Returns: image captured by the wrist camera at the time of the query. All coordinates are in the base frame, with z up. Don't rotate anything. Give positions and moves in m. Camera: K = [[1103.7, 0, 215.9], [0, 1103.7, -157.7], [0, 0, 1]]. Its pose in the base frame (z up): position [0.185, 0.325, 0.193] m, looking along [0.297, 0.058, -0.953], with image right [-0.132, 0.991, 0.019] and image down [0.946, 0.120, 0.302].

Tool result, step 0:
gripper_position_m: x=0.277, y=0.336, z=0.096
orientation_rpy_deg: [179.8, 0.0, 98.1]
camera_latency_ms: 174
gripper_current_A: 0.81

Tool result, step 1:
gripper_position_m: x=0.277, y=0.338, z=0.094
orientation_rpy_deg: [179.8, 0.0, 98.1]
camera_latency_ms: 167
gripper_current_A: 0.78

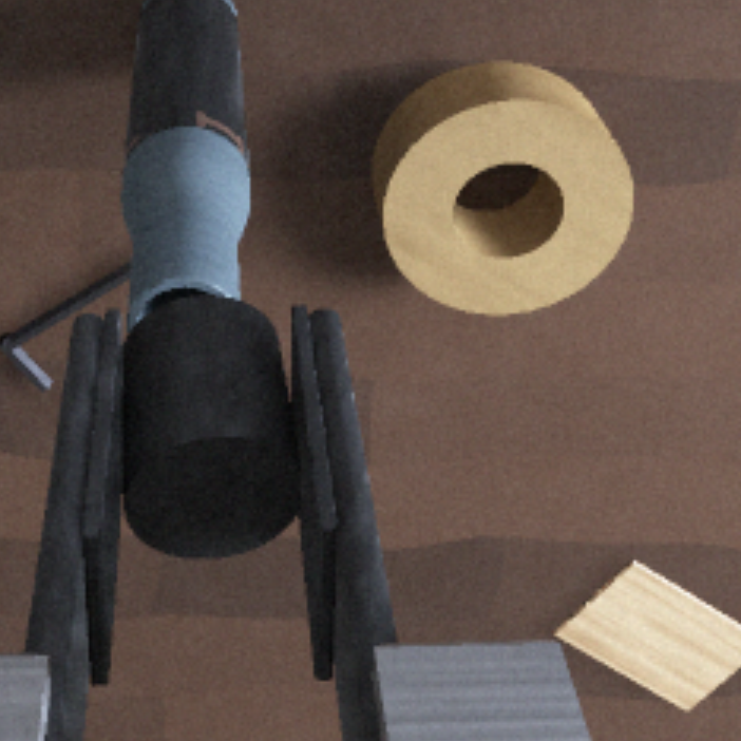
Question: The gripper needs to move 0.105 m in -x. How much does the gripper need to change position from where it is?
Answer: x=-0.105, y=0.000, z=0.000
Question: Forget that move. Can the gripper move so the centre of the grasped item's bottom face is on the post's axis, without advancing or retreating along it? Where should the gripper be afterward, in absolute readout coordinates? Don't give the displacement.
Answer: x=0.281, y=0.337, z=0.094
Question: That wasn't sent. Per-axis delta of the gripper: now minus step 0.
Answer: x=0.000, y=0.002, z=-0.002
